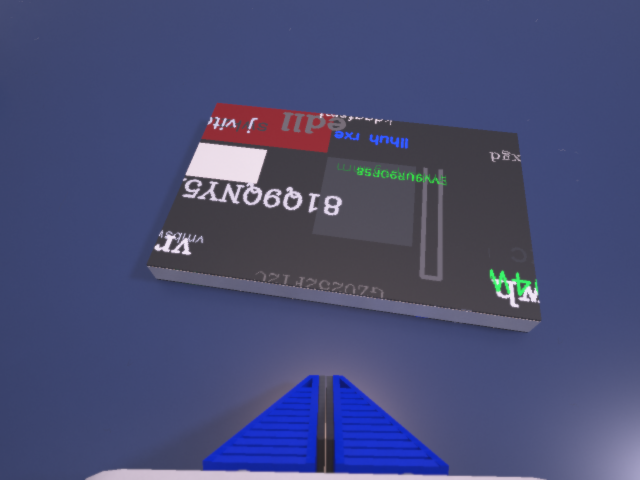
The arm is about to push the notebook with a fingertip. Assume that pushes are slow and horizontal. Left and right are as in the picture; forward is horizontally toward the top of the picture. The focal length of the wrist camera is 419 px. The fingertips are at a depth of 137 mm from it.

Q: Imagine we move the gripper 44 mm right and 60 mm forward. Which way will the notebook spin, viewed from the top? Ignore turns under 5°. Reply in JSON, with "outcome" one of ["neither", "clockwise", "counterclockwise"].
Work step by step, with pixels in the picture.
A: The push goes from [325, 391] to [434, 235].
In the picture, it goes mostly up.
The center of mass is at [349, 201].
The push's line passes right of the center of mass.
Pushing up, right of the center of mass, turns it counterclockwise.
Answer: {"outcome": "counterclockwise"}
